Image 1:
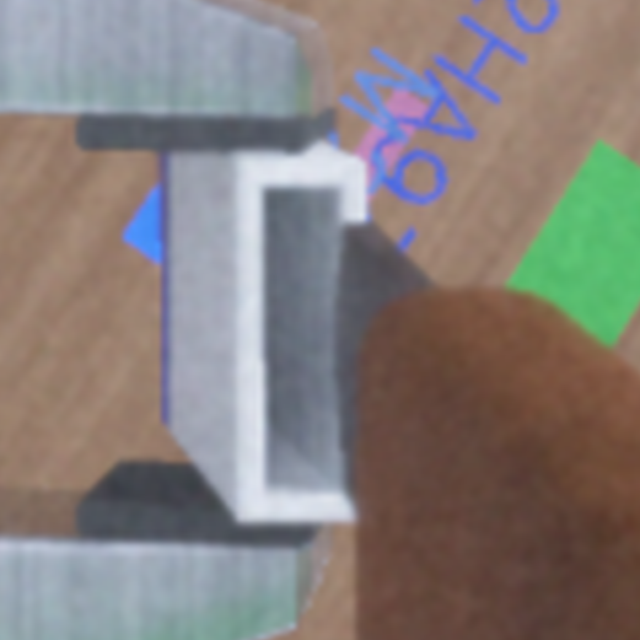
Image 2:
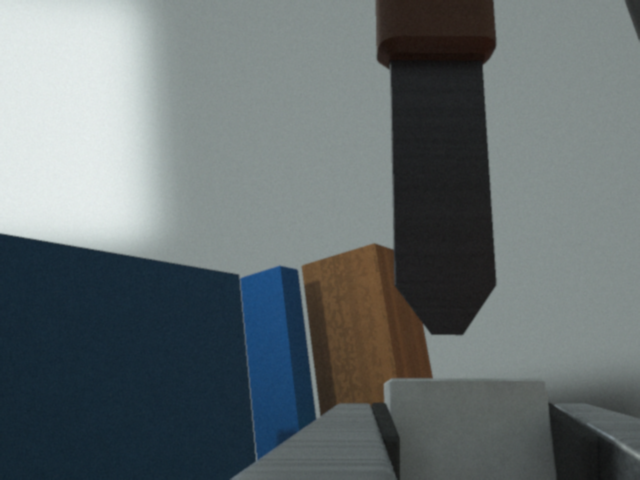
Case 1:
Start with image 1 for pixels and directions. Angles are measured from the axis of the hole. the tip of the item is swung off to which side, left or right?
right
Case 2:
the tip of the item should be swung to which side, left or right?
left
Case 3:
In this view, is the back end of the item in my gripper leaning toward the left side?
Yes
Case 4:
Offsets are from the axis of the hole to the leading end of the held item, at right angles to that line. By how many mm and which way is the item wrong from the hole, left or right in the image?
1.0 mm right
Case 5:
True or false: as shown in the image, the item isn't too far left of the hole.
True
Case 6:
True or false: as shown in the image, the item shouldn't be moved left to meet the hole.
False
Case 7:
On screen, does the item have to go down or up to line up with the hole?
Down
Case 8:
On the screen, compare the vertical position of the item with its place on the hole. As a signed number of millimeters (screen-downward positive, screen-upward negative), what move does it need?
+1.4 mm
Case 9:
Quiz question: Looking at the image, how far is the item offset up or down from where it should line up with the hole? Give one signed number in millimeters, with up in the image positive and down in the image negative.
+1.4 mm
